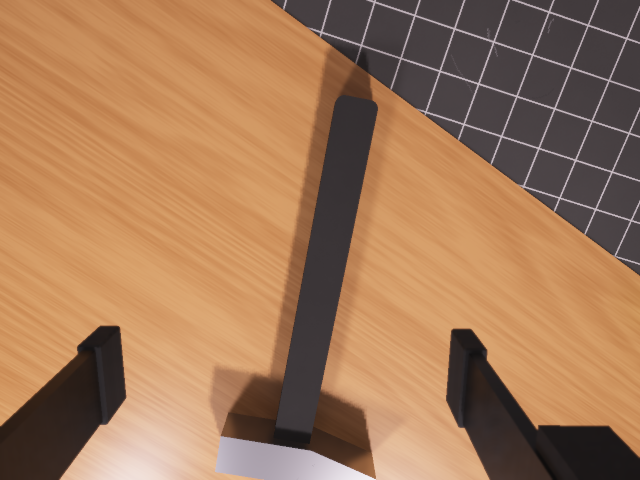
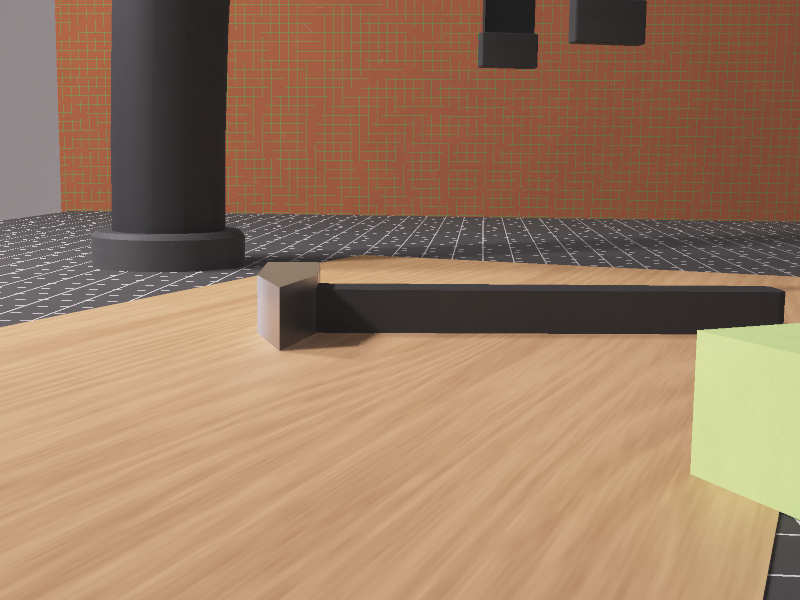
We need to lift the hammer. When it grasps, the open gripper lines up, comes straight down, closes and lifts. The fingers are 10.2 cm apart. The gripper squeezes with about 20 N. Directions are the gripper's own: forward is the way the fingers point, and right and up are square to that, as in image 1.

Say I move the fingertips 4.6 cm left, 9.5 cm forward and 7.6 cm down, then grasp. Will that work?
No

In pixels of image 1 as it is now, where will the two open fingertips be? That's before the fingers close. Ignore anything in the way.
(120, 408) and (308, 409)
